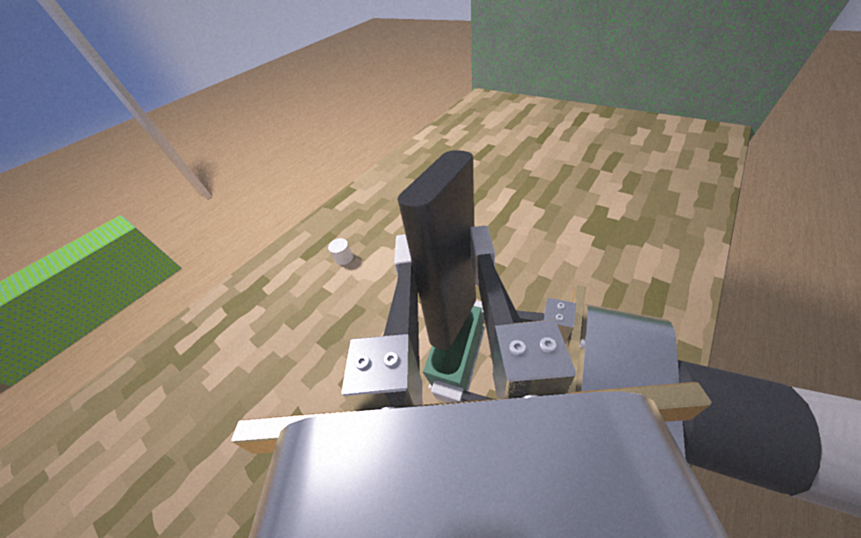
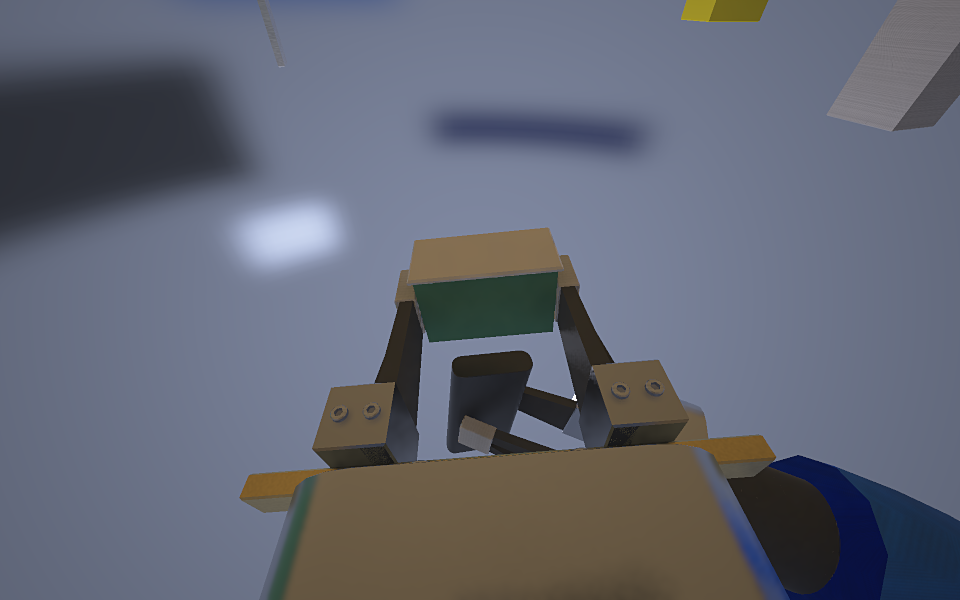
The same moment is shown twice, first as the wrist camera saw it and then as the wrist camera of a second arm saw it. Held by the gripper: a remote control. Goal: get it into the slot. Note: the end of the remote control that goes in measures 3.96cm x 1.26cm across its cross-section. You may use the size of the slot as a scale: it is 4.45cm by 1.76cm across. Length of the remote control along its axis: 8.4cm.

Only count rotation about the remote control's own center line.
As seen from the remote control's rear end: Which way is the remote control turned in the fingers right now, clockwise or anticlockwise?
clockwise
